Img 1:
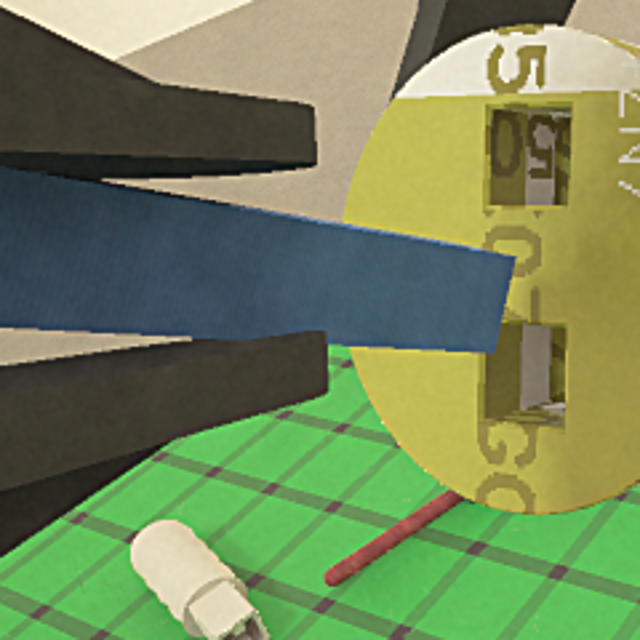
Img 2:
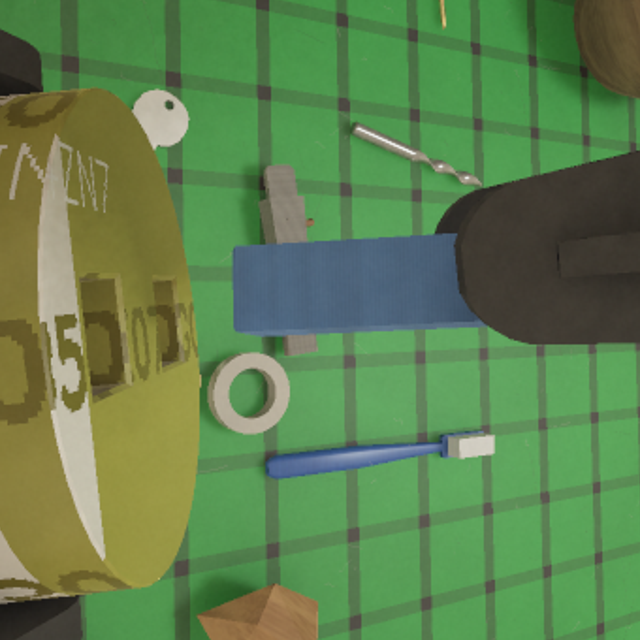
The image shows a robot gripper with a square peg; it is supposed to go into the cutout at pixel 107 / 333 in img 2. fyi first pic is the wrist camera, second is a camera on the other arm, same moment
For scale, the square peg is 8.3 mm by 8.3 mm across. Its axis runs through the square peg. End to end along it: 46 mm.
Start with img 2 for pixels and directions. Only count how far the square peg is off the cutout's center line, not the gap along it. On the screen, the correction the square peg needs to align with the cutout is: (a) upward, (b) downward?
(b) downward

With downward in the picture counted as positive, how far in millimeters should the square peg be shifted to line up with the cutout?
+2.4 mm

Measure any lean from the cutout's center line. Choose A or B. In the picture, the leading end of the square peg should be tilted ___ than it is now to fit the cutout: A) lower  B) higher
A

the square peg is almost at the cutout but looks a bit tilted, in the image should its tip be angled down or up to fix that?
its tip should be angled down.

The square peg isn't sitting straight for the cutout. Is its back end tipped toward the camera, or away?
Toward

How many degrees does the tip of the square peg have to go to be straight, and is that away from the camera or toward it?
9°, toward the camera

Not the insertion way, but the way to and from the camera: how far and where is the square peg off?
12.6 mm too far from the camera

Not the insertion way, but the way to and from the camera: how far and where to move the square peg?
12.6 mm closer to the camera
